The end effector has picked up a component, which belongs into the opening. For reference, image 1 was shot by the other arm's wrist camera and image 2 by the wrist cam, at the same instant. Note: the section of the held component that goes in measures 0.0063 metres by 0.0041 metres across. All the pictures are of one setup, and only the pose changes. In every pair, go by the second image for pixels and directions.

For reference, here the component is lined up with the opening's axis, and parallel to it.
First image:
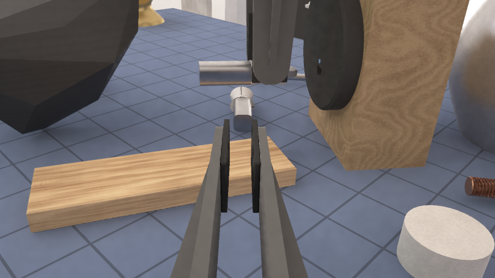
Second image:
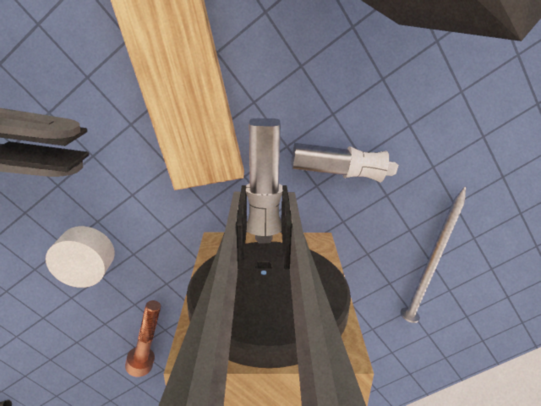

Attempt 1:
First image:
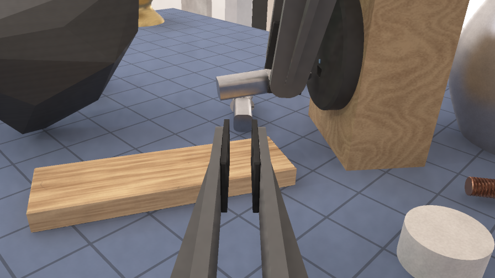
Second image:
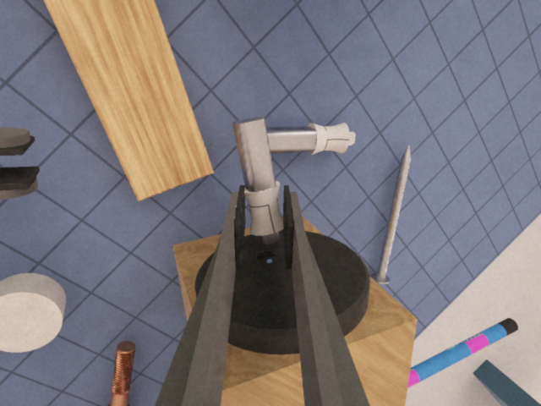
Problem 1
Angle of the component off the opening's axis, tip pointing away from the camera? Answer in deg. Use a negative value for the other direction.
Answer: -5
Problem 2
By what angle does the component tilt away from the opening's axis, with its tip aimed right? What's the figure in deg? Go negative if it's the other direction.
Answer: +6
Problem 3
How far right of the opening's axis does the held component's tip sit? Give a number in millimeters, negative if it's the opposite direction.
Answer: +2.6
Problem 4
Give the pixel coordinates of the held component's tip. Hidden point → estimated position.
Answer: (270, 242)
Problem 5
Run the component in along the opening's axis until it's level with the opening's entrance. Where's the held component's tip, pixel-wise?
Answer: (271, 249)

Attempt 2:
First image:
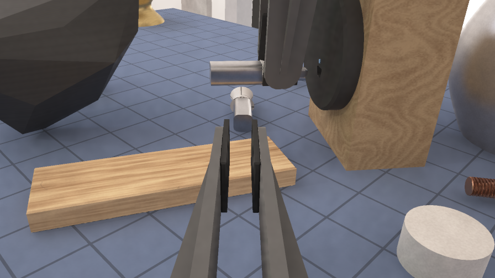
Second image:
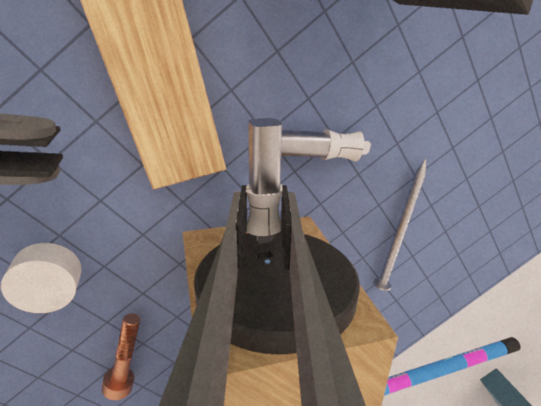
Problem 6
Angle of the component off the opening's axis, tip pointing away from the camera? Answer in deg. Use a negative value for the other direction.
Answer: 0
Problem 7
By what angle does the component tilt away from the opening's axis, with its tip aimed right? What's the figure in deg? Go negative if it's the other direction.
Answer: 0
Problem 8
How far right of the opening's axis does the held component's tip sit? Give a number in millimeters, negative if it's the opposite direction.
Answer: -0.1
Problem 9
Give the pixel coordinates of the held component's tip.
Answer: (263, 240)
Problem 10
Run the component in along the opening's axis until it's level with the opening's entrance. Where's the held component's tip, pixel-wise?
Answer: (263, 254)
